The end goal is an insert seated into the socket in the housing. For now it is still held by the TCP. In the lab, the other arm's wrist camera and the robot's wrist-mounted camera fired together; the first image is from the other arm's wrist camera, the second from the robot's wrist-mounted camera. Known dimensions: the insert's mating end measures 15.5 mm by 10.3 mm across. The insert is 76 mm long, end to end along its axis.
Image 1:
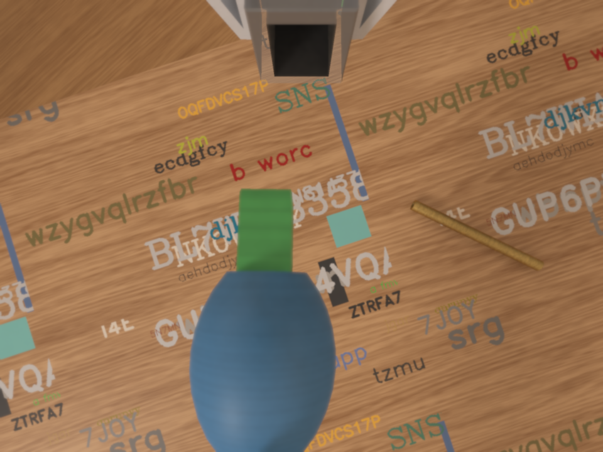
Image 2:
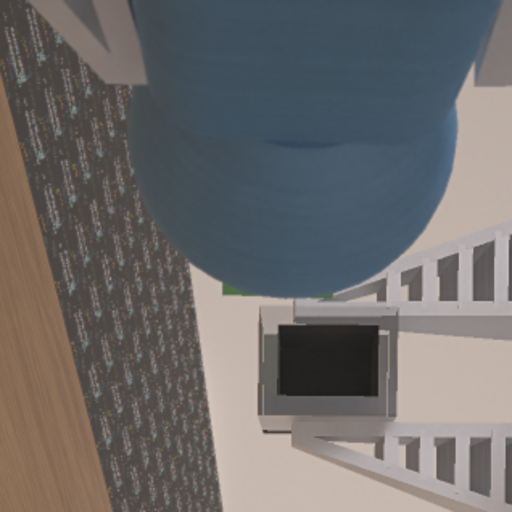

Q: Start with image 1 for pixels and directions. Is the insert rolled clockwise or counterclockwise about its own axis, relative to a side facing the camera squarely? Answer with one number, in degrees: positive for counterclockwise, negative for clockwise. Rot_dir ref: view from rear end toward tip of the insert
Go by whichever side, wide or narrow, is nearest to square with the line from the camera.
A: 6
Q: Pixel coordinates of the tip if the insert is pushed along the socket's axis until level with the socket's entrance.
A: (270, 74)
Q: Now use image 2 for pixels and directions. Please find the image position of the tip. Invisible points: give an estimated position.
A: (277, 262)
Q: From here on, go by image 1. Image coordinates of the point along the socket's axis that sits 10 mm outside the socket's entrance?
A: (301, 101)
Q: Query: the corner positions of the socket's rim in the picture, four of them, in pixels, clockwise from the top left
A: (266, 24), (336, 24), (328, 76), (274, 76)
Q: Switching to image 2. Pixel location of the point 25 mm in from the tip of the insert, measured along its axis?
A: (287, 182)
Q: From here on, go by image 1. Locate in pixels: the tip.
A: (269, 198)
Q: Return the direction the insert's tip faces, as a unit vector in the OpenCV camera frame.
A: [0.01, -0.99, 0.16]
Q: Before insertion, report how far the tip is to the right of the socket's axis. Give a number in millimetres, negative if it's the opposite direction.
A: -7
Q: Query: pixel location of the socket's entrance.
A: (301, 53)
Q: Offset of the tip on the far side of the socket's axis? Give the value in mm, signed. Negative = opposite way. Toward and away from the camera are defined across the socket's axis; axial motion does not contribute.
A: 8
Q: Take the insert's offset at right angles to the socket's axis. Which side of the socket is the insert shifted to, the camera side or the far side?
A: The far side, 8 mm.
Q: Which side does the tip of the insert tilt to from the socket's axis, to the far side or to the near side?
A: far side
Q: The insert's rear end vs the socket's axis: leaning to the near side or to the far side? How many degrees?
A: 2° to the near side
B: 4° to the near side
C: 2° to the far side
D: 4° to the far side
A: B
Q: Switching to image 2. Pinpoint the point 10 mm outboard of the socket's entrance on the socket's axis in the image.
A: (329, 345)
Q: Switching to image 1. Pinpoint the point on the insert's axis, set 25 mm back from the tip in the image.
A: (266, 315)
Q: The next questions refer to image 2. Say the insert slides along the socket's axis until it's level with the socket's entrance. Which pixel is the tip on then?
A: (282, 319)
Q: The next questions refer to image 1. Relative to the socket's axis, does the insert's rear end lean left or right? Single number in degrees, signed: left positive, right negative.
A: 1
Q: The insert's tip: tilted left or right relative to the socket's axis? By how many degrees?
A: 1° right
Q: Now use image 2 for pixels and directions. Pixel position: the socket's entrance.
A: (327, 360)
